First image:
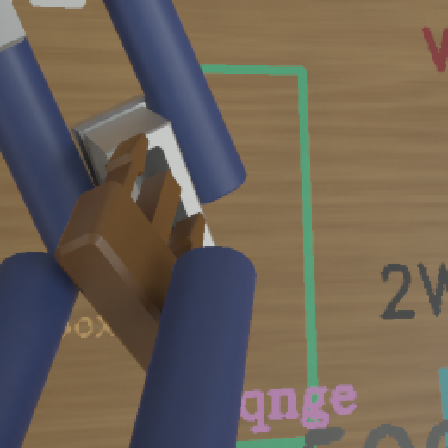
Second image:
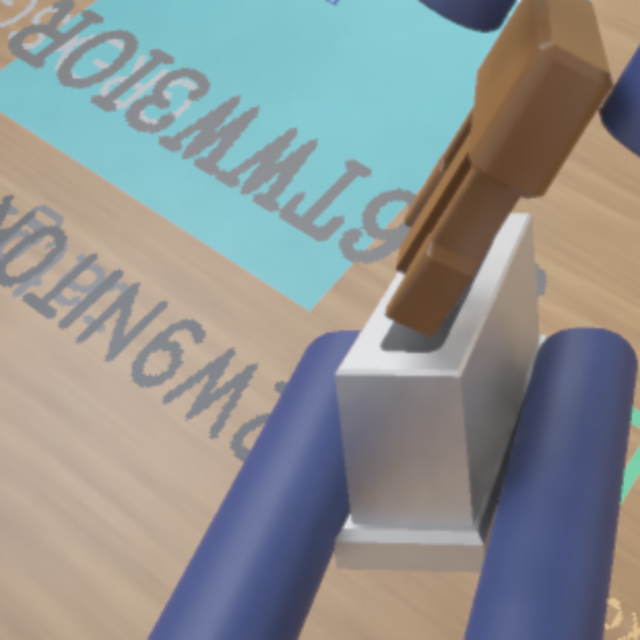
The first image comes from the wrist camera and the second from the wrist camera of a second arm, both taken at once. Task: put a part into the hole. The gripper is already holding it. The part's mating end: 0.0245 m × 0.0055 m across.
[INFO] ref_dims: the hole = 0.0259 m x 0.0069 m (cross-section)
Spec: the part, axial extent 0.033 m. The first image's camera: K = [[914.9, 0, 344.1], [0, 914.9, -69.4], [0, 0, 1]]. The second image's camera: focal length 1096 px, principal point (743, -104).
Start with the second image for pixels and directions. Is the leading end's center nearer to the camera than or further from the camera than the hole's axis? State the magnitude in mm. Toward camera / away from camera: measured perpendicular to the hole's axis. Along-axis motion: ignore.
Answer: 7.6 mm nearer

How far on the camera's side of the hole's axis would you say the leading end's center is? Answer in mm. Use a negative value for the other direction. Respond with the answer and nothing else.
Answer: 7.6

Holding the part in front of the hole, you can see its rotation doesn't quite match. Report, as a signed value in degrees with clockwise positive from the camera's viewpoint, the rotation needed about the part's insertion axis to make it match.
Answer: +13.3 degrees

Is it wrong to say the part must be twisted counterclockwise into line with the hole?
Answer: Yes

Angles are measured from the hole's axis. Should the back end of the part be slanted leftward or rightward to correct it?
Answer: It should be slanted leftward.

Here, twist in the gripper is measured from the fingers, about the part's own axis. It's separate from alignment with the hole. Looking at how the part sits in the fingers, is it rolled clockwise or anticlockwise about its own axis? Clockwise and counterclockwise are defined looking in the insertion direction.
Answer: Anticlockwise

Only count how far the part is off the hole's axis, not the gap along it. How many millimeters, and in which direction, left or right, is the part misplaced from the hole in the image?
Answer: 2.8 mm, left

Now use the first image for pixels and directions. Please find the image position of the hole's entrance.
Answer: (167, 212)

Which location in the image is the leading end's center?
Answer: (163, 183)

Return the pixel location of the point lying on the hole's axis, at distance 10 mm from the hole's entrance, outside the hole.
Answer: (183, 227)

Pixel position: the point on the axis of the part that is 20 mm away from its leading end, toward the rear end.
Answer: (141, 256)

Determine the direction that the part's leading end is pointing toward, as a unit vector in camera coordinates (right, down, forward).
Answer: [-0.01, -0.34, 0.94]

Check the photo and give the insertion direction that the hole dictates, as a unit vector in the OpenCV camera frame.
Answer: [-0.47, 0.00, 0.88]

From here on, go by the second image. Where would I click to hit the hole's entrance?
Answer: (445, 282)

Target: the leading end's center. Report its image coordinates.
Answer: (418, 271)

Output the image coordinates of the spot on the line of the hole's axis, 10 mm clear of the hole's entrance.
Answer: (438, 204)

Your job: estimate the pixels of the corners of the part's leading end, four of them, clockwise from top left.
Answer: (405, 214), (446, 233), (433, 338), (383, 317)

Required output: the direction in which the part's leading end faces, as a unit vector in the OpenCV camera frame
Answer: [-0.53, 0.85, 0.05]

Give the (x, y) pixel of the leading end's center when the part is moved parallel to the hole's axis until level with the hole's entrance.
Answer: (422, 324)

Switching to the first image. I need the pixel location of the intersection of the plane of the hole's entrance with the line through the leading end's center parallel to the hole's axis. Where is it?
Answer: (152, 175)
